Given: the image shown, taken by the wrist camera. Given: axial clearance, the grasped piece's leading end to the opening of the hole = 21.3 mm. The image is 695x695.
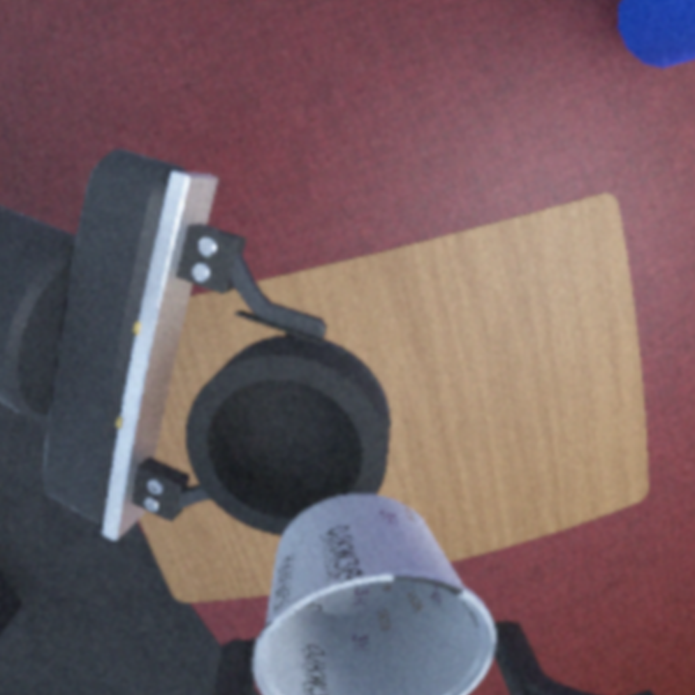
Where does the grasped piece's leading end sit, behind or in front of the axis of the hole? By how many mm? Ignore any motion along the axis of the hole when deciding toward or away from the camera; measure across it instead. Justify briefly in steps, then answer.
Leading end at (355, 559), hole at (282, 452)
Gap along the axis ≈ 21.3 mm
Pushed straight in, it lands at (362, 517)
Its miss has a component of 40.4 px away from the viewer
Scale that way ≈ 2.99 px/mm
Offset = 40.4 / 2.99 = 13.5 mm
Answer: 13.5 mm behind
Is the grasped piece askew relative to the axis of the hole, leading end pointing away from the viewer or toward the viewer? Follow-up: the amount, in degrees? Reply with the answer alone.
4° away
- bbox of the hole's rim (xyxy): [207, 379, 362, 518]
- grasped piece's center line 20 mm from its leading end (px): (365, 606)
